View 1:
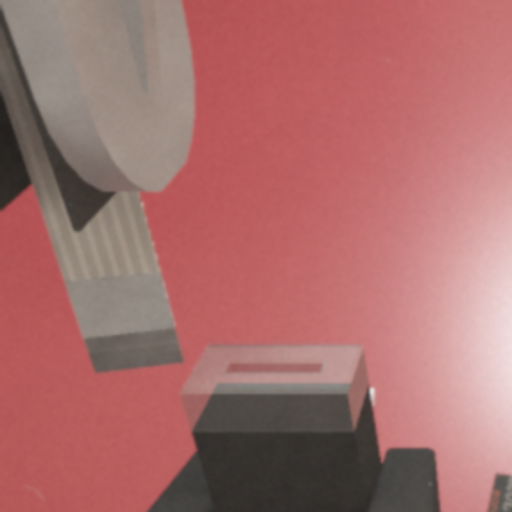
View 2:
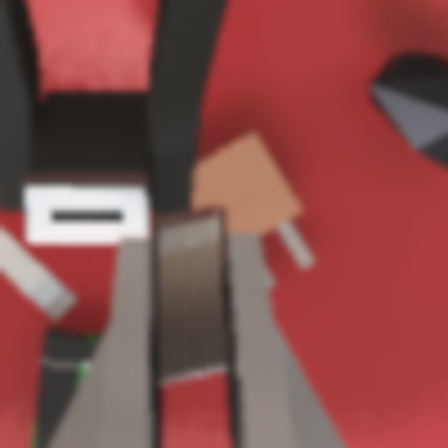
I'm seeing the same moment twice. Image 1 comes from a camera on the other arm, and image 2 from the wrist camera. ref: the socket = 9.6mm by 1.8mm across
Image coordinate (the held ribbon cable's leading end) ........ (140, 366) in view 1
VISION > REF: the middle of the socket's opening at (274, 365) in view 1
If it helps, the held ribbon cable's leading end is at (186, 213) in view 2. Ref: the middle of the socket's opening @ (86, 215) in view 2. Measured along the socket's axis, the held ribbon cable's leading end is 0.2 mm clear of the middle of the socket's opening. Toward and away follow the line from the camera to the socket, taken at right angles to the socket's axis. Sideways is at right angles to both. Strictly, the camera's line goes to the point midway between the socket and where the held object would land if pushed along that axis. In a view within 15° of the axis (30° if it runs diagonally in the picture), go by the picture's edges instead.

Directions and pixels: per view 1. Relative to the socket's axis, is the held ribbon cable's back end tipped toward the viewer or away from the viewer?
Away

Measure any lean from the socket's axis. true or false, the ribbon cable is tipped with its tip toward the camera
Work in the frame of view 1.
true

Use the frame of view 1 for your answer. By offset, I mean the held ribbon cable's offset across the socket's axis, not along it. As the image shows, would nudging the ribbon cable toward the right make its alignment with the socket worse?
No

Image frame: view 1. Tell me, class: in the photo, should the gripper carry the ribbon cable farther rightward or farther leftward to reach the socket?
It should carry it farther rightward.

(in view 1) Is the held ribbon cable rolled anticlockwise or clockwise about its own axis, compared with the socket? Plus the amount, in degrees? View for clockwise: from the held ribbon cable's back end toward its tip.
Anticlockwise, 14.6°

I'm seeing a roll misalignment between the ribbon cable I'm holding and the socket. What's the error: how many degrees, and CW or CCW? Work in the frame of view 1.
14.6° CCW

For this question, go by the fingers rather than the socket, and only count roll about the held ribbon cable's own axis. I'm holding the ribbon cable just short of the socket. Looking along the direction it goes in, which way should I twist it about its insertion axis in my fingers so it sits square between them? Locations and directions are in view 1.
Clockwise

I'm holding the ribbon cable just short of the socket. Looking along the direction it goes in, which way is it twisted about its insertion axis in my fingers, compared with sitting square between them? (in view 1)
Counterclockwise

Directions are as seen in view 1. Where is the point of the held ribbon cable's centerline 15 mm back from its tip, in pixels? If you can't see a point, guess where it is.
(97, 226)

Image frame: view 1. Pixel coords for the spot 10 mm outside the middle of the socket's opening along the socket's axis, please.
(254, 277)

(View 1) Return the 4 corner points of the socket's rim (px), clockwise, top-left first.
(229, 360), (323, 360), (319, 370), (224, 370)

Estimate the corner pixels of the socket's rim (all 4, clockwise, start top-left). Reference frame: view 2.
(50, 209), (122, 210), (122, 222), (51, 221)

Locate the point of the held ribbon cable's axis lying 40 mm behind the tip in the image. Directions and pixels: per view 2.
(191, 369)

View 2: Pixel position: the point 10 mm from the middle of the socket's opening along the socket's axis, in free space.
(82, 246)

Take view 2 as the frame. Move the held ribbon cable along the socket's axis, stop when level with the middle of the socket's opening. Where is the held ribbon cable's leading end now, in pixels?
(186, 212)

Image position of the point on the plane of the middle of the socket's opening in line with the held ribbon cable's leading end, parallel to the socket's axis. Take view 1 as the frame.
(140, 368)

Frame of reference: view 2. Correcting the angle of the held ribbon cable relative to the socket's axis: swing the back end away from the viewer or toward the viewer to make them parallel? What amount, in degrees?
Toward, 2.8°

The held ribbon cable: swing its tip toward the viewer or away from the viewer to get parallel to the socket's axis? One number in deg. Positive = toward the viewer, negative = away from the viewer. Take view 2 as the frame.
-2.8

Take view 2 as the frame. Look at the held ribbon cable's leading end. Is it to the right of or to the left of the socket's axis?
Right

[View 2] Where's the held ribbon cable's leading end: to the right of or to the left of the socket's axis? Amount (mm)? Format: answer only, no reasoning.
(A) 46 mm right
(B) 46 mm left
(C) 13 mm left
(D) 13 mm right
D
